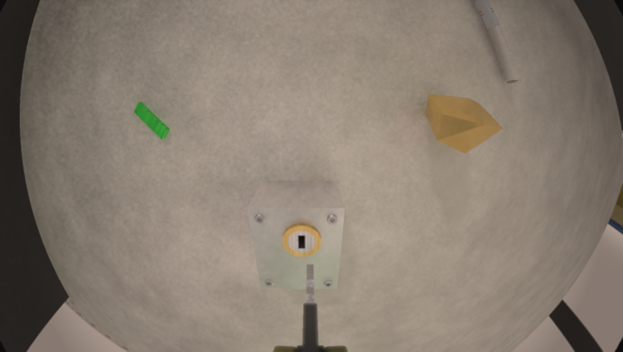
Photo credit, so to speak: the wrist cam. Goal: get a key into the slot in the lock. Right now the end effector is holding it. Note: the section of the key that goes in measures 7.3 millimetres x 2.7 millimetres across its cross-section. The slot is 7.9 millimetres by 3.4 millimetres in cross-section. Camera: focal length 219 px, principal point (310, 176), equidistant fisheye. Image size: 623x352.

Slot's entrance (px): (301, 242)
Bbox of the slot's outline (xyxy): [297, 235, 305, 248]
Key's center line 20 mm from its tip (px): (310, 303)
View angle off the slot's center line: 36.5°
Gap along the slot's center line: 17.0 mm
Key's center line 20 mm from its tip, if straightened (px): (310, 303)
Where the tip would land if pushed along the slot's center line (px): (310, 242)
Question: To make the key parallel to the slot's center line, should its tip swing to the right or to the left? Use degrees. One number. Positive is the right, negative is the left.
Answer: 0.1
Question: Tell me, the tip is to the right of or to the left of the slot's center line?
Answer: Right
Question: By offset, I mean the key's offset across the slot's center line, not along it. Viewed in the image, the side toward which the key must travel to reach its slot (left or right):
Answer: Left
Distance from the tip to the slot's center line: 4.1 mm
